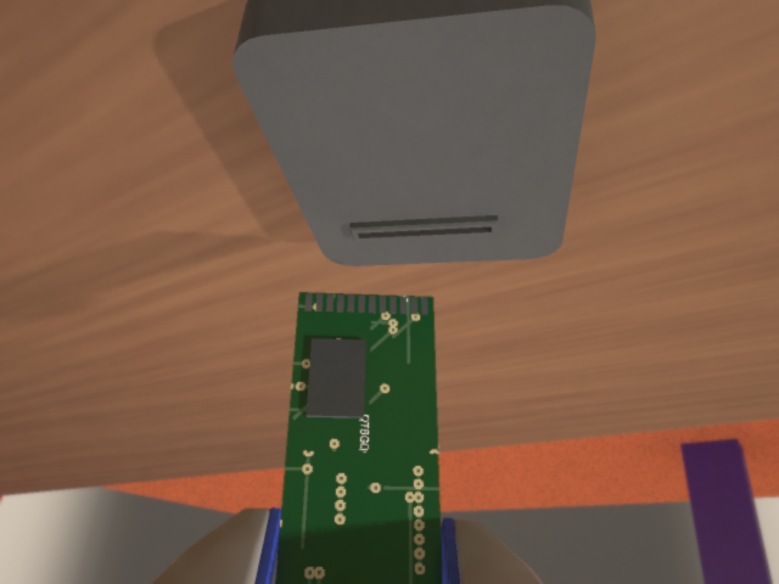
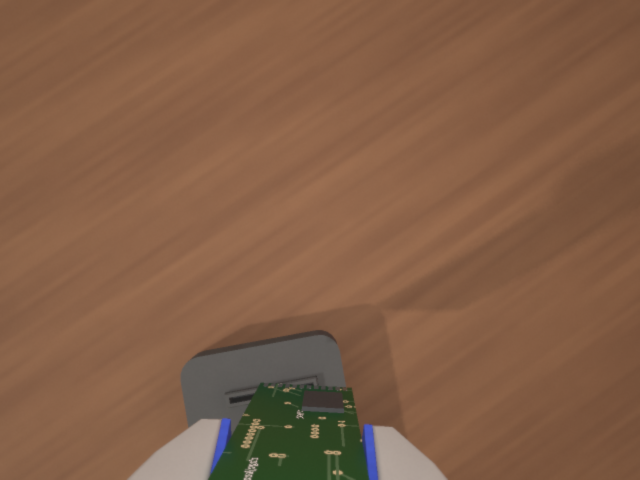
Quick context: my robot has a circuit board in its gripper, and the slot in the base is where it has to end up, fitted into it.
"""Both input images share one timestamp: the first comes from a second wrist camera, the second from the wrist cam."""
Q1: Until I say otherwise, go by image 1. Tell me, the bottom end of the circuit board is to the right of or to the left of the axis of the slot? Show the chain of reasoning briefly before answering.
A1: Tip at (366, 295), slot at (423, 232)
Gap along the axis ≈ 12.0 mm
Pushed straight in, it lands at (370, 243)
Its miss has a component of 52.6 px left
Scale that way ≈ 5.04 px/mm
Offset = 52.6 / 5.04 = 10.4 mm
So: Left
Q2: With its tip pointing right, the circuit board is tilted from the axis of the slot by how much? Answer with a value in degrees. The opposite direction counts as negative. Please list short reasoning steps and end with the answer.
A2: Tip at (366, 295)
30 mm back along its center line: (362, 452)
If it were straight, that would be at (355, 452)
The difference has a component of 7.6 px right
At about 5.88 px/mm, that's 7.6 / 5.88 = 1.3 mm
Its back end leans asin(1.3 / 30) = 2° that way, so its tip points left
So: -2
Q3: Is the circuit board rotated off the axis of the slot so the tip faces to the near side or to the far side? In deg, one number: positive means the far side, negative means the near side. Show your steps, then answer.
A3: If it were straight, the circuit board would be seen about 63° from end-on
It's seen about 63° from end-on
Its back end leans 63 - 63 = 0°
So: 0
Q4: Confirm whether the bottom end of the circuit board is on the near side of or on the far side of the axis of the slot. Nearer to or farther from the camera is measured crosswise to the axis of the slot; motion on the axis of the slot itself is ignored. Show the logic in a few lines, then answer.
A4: Image 1: tip at (366, 295), slot at (423, 232)
Image 2: tip at (305, 387), slot at (271, 392)
Let g be the gap along the axis, d the offset away from image 1's camera, and s the offset to the right in image 1
s ≈ -10.4 mm
In image 1 it looks 12.3 mm out along the axis: 0.84 g + 0.55 d + 0.03 s = 12.3
In image 2 it looks -3.5 mm out along the axis: 0.27 g - 0.94 d + 0.23 s = -3.5
Solving: g = 12.0 mm, d = 4.6 mm
So: Far side
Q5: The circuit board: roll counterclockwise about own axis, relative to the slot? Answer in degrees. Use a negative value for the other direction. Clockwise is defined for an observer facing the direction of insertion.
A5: -13
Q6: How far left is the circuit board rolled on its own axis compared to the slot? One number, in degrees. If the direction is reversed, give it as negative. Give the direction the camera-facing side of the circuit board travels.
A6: -13
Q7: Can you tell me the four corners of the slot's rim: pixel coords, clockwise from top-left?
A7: (357, 233), (491, 226), (491, 232), (359, 238)
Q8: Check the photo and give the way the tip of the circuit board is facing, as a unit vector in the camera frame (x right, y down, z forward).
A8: [0.00, -0.89, 0.46]
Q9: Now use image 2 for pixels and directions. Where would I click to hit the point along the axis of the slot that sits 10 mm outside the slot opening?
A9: (269, 402)
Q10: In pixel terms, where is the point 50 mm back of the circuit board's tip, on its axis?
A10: (294, 457)
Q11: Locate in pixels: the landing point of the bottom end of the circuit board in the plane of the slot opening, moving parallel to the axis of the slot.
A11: (305, 377)
